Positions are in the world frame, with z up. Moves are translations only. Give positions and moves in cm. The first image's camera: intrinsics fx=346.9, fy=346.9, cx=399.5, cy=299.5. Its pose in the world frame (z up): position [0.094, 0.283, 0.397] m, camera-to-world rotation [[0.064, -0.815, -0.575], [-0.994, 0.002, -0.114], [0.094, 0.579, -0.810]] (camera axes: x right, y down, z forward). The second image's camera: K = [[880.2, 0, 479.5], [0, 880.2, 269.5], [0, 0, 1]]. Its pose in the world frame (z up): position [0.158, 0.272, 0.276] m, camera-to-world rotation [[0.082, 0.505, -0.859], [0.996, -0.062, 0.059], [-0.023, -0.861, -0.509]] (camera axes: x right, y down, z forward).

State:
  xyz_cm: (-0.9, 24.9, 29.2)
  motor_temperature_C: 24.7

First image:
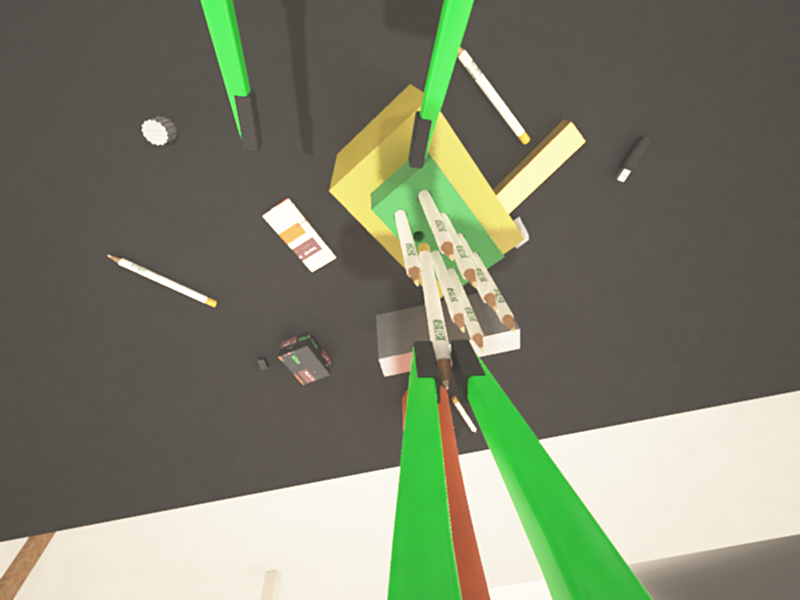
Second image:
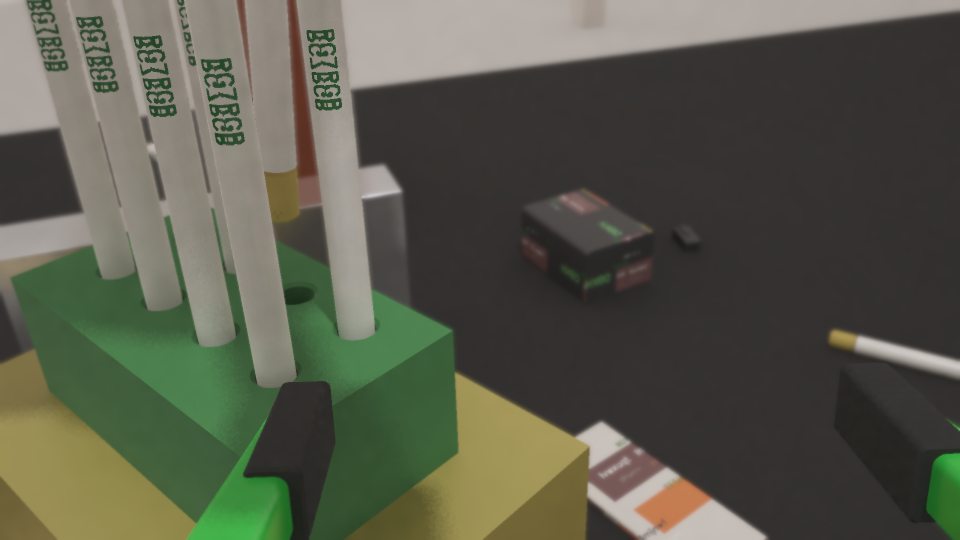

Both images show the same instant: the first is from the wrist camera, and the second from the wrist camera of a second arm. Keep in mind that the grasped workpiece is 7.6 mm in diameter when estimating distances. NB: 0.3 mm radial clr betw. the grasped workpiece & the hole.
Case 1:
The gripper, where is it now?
(-0.9, 24.9, 29.2)
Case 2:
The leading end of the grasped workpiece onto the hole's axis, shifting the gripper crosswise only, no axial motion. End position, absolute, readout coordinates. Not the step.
(-1.1, 24.9, 29.2)
